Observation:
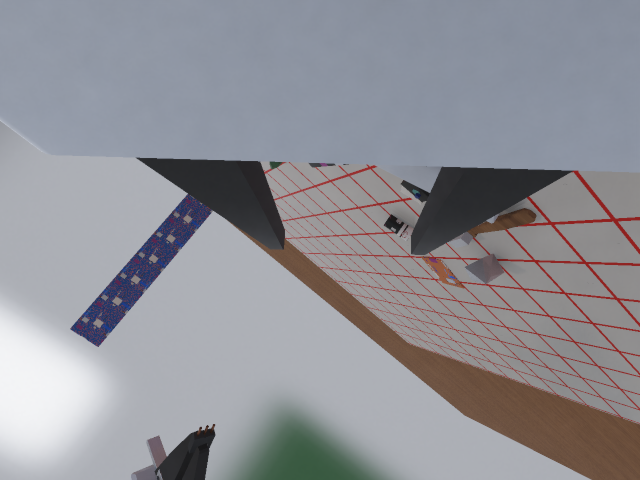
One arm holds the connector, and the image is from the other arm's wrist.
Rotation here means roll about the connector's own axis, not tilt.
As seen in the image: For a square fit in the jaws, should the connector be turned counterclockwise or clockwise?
Counterclockwise
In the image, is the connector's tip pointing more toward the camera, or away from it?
Toward
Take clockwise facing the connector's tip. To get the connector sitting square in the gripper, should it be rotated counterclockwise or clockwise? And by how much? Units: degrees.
9 deg counterclockwise
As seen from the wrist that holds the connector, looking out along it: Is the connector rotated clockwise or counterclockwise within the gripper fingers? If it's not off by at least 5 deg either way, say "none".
Counterclockwise
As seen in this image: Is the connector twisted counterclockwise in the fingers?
No
